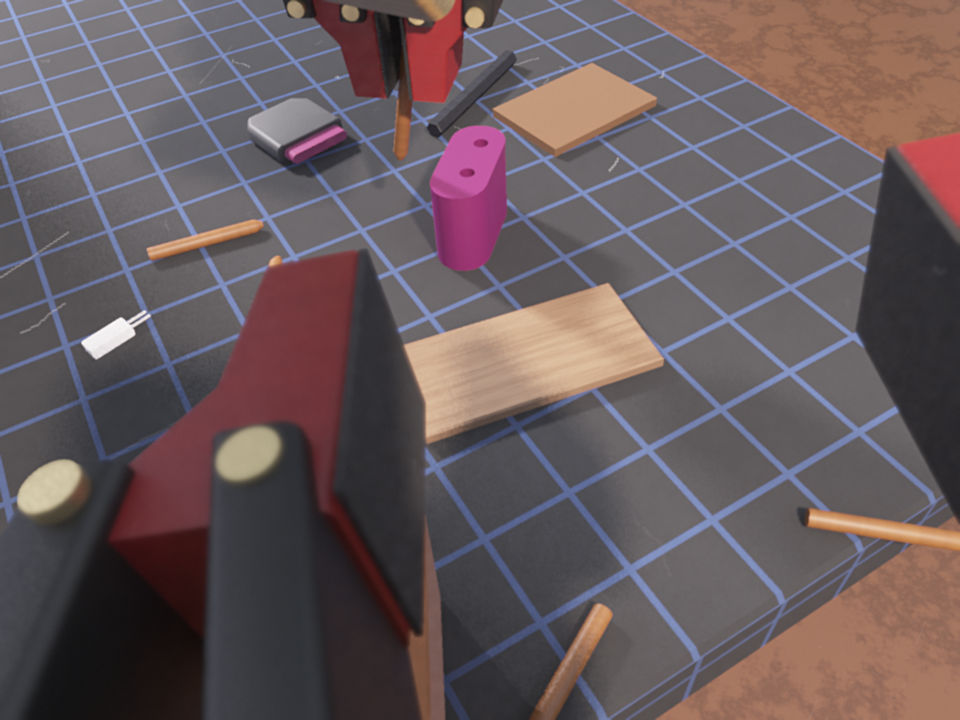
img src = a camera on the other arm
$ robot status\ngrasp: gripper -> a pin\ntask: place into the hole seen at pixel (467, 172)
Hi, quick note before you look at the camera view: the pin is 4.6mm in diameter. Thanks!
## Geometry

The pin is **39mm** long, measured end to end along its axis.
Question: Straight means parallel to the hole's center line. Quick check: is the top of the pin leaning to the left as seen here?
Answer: No.
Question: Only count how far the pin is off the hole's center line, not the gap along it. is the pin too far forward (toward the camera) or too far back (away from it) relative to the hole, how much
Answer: too far back, 7.8 mm
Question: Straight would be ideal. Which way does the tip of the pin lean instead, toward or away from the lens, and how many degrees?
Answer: Away from the lens, 4°
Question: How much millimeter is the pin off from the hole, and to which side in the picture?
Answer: 20.7 mm to the left
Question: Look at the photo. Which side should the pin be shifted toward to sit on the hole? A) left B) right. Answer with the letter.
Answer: B
